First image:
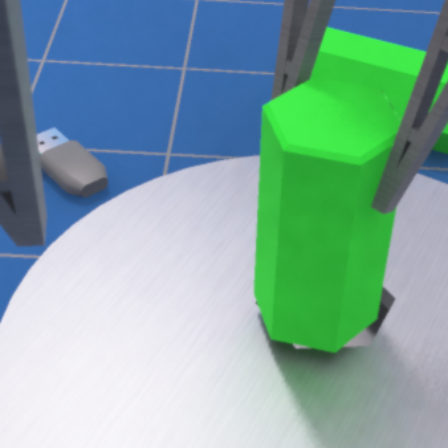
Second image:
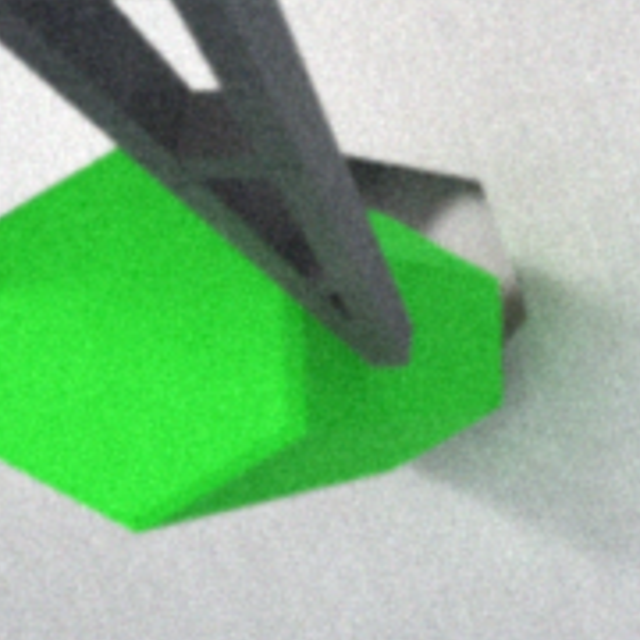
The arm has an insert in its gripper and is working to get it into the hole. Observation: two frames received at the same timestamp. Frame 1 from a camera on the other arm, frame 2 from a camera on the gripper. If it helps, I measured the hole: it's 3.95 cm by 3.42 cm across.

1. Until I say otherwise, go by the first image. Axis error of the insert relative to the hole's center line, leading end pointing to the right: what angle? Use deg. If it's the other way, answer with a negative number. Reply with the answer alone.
-1

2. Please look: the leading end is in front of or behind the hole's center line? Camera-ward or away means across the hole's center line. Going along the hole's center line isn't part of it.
in front

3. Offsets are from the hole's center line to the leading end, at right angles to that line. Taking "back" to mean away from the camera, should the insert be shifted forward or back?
back

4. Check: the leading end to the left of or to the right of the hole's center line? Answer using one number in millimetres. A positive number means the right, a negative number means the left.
-2.9

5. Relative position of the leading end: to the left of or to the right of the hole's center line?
left

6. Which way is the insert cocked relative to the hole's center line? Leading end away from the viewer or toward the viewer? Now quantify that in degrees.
0°

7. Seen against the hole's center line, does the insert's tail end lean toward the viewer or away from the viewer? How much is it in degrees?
0°

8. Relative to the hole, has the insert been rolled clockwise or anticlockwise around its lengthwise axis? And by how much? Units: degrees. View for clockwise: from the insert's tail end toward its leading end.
clockwise, 18°

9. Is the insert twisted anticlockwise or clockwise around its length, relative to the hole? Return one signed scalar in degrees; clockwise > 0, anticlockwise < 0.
18
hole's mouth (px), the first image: [325, 300]
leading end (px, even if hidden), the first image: [314, 309]
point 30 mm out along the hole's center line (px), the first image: [334, 219]
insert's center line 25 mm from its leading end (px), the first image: [321, 241]
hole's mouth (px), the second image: [386, 289]
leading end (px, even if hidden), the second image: [393, 344]
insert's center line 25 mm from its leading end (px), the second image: [314, 342]
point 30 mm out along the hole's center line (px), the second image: [286, 277]
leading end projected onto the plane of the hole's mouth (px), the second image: [403, 344]
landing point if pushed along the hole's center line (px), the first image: [313, 318]
